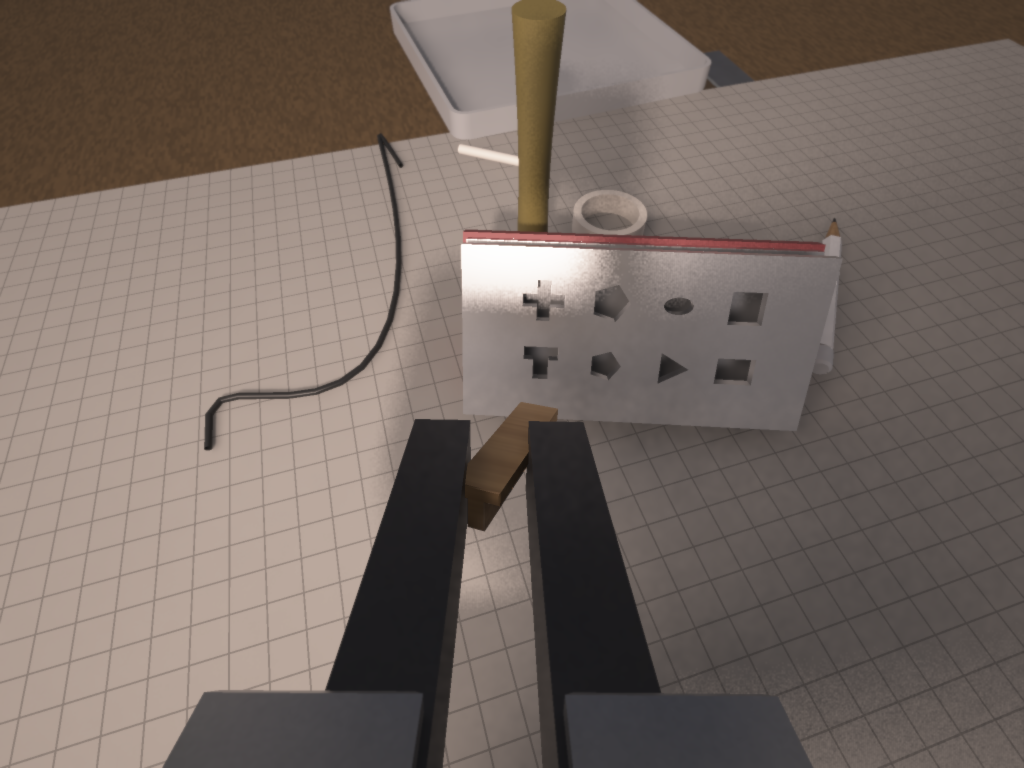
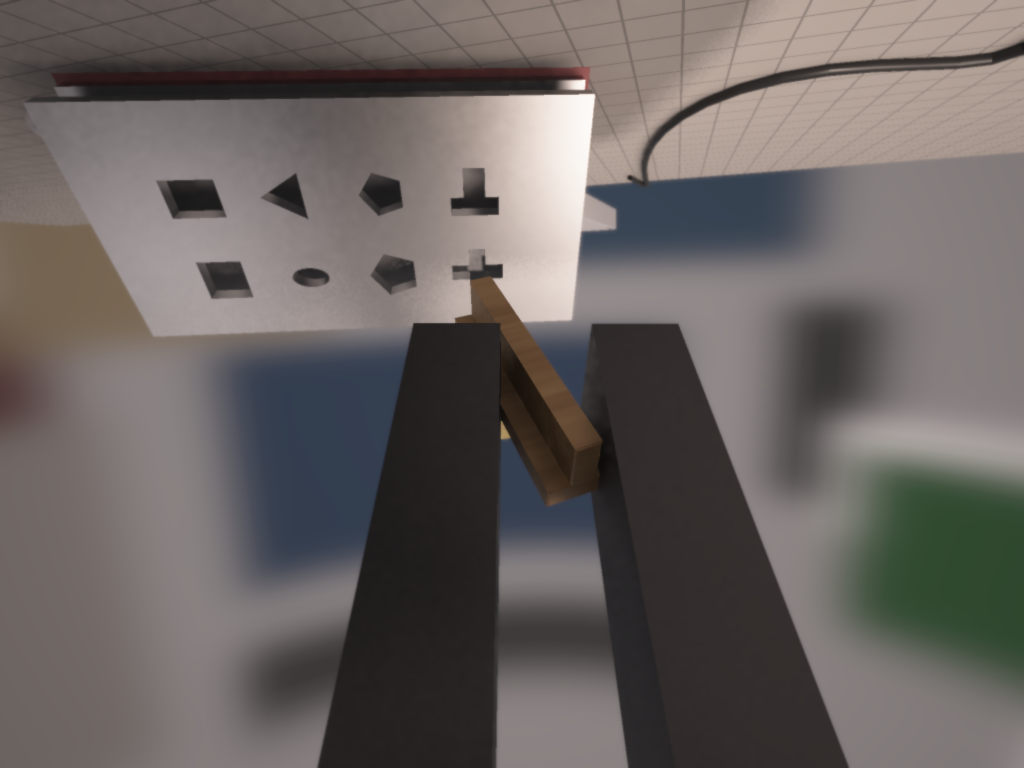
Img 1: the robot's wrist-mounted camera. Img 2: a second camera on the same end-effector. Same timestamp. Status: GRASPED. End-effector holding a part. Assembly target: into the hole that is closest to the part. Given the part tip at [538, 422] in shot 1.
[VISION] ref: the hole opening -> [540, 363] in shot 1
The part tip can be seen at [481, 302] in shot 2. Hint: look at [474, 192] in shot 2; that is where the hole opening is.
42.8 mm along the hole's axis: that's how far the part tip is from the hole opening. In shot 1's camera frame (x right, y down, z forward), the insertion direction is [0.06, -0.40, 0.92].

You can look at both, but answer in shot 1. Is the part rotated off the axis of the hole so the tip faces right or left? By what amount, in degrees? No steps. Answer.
17 deg right
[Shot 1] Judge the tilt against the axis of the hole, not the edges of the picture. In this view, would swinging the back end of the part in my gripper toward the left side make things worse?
Yes
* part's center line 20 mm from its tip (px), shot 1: [510, 461]
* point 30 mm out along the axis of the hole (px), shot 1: [539, 402]
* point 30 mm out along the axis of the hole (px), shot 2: [478, 260]
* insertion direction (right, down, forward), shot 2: [-0.08, -0.68, 0.73]
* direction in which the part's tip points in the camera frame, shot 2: [-0.37, -0.63, 0.68]
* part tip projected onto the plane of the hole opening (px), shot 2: [474, 195]
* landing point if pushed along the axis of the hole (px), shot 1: [540, 361]
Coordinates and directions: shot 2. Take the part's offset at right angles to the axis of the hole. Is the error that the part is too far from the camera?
Yes
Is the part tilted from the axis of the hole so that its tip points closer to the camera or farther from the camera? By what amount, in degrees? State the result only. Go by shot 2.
0 deg
